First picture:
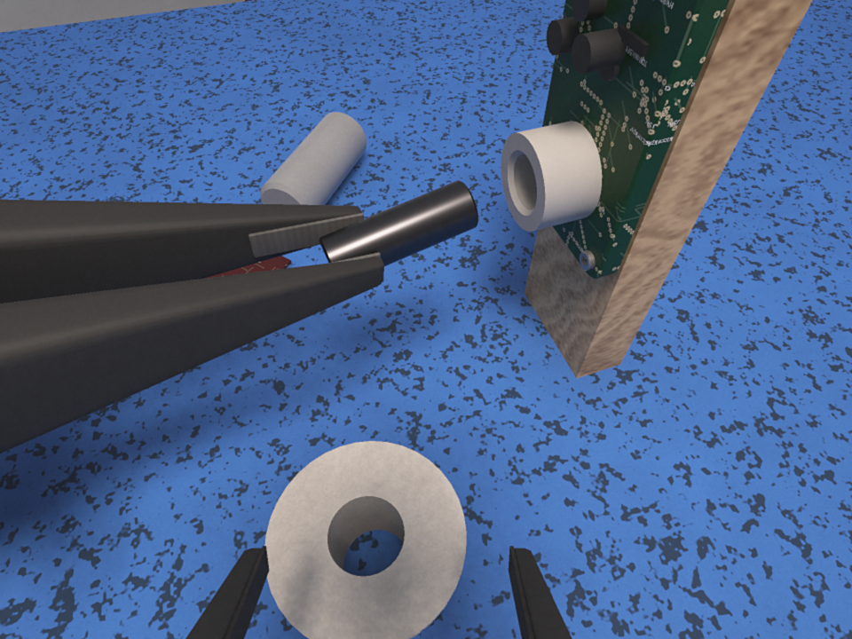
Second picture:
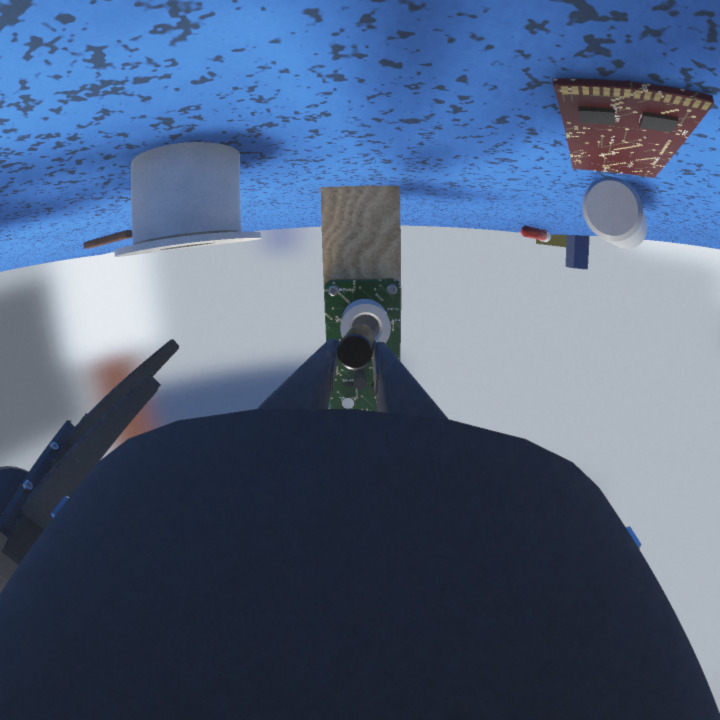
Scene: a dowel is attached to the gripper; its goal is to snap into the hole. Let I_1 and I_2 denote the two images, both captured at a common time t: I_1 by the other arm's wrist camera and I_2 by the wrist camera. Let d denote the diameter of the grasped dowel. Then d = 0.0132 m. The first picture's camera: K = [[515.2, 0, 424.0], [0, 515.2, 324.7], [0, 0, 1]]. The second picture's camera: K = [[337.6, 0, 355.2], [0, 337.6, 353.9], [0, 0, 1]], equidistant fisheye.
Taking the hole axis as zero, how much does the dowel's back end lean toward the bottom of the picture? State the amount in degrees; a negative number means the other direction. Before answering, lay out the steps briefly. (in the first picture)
Tip at [468, 203]
30 mm back along its center line: [363, 247]
If it were straight, that would be at [358, 229]
The difference has a component of 18.9 px toward the bottom of the picture
At about 3.99 px/mm, that's 18.9 / 3.99 = 4.7 mm
Its back end leans asin(4.7 / 30) = 9° that way, so its tip points toward the top of the picture
Answer: +9
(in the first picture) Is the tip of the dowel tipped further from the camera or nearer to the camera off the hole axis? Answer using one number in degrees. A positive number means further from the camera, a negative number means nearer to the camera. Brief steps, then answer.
Tip at [468, 203]
30 mm back along its center line: [363, 247]
If it were straight, that would be at [358, 229]
The difference has a component of 0.4 px further from the camera
At about 0.46 px/mm, that's 0.4 / 0.46 = 0.9 mm
Its back end leans asin(0.9 / 30) = 2° that way, so its tip points nearer to the camera
Answer: -2
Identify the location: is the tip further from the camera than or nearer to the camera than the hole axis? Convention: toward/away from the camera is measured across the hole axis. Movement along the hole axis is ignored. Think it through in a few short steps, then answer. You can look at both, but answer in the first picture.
The first picture: tip at [468, 203], hole at [521, 183]
The second picture: tip at [361, 337], hole at [365, 328]
Let g be the gap along the axis, d the offset away from the first picture's camera, and s the offset downward in the first picture
s ≈ 1.9 mm
In the first picture it looks 14.3 mm out along the axis: 0.91 g + 0.42 d = 14.3
In the second picture it looks -2.7 mm across the axis (right is positive): 0.83 d - 0.56 s = -2.7
Solving: g = 16.6 mm, d = -2.0 mm
Answer: nearer
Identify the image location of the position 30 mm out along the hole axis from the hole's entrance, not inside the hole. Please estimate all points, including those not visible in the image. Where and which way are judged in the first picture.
[417, 207]
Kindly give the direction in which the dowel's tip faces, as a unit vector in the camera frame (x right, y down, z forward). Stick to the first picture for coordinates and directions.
[0.91, -0.41, 0.12]
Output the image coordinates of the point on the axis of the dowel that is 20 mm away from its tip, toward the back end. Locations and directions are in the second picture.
[358, 343]
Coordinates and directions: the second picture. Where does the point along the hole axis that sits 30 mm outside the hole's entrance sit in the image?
[368, 345]
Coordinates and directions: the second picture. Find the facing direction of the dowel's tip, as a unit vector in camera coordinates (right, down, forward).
[0.08, -0.18, 0.98]
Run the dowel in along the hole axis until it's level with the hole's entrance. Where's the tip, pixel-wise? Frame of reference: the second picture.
[360, 328]
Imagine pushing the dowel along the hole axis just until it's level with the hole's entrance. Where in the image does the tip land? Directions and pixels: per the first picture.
[525, 189]
